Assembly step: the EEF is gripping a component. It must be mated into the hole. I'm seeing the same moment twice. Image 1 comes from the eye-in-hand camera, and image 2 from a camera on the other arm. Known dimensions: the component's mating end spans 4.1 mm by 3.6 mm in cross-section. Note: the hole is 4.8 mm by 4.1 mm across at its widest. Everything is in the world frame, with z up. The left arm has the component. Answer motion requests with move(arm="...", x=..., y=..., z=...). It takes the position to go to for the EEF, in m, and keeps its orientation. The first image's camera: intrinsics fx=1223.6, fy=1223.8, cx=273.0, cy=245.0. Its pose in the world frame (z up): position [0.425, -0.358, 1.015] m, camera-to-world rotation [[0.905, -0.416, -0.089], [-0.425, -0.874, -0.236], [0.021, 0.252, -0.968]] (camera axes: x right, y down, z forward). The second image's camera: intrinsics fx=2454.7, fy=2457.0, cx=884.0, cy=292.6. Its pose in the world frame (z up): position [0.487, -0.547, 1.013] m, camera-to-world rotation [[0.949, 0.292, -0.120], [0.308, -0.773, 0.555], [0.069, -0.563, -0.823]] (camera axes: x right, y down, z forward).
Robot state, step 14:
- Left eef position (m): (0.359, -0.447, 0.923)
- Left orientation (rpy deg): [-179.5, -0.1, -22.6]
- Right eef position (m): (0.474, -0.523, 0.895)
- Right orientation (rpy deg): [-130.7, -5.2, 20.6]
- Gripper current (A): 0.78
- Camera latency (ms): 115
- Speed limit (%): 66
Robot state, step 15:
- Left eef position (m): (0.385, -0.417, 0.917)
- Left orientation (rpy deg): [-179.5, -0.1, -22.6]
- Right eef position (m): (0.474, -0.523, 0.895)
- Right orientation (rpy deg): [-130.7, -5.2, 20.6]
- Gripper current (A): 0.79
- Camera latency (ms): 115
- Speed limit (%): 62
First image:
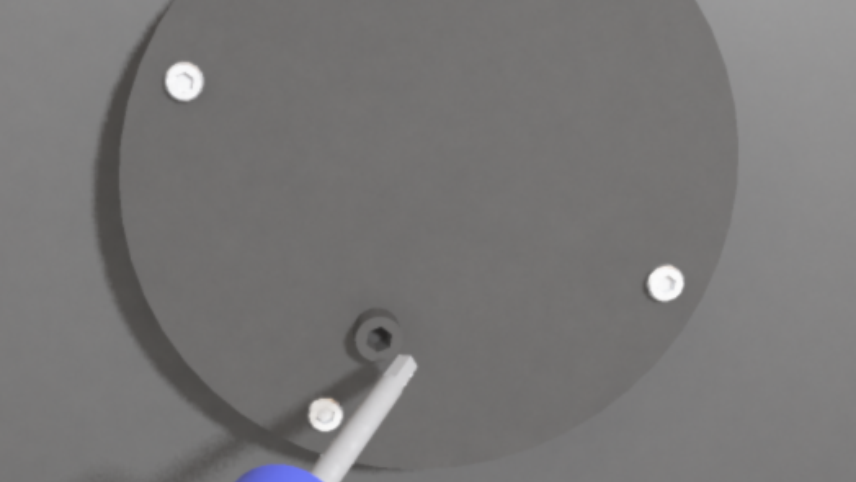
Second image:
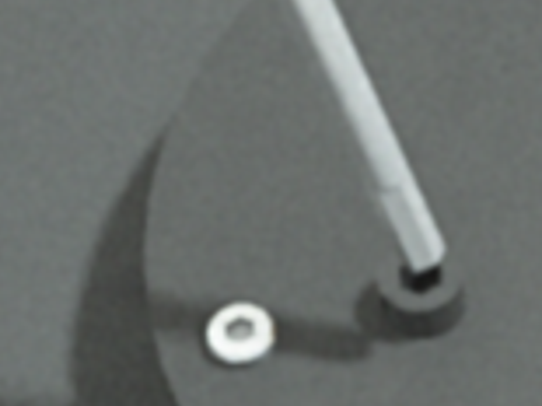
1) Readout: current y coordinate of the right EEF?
-0.523

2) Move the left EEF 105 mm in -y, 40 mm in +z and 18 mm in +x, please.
move(arm="left", x=0.403, y=-0.522, z=0.957)

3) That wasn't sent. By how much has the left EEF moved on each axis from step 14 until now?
(0.026, 0.030, -0.006)

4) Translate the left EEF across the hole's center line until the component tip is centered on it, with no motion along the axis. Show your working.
Now at (0.385, -0.417, 0.917)
Move by (-0.002, 0.003, 0.000)
x: 0.385 - 0.002 = 0.383
y: -0.417 + 0.003 = -0.414
z: 0.917 + 0.000 = 0.917
Answer: move(arm="left", x=0.383, y=-0.414, z=0.917)
